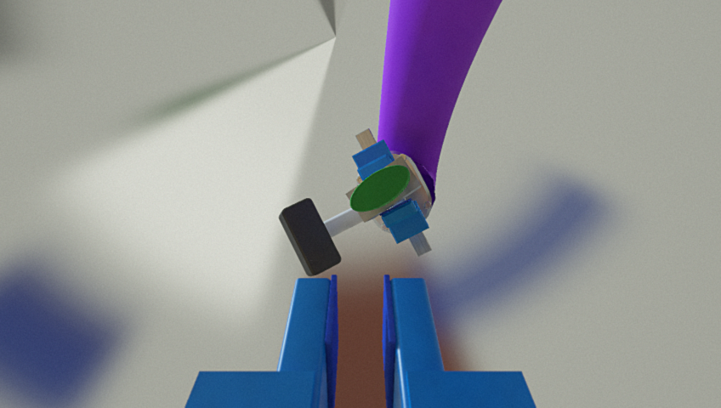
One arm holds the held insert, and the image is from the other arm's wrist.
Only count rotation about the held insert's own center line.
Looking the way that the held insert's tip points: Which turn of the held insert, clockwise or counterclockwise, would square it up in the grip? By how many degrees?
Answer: 7 degrees counterclockwise
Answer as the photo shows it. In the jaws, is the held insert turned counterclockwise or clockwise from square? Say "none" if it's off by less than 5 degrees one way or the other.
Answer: Counterclockwise
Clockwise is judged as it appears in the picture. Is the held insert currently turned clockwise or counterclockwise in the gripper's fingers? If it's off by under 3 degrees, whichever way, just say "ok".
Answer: Counterclockwise
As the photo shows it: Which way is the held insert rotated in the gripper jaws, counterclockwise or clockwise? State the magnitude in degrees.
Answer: 7 degrees counterclockwise
